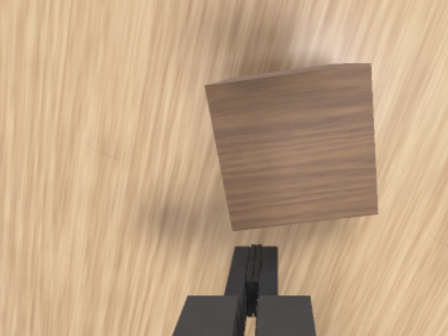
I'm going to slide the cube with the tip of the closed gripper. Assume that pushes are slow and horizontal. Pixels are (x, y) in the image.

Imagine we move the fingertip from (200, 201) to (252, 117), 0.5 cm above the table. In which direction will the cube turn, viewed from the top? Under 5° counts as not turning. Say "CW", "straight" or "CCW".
CW
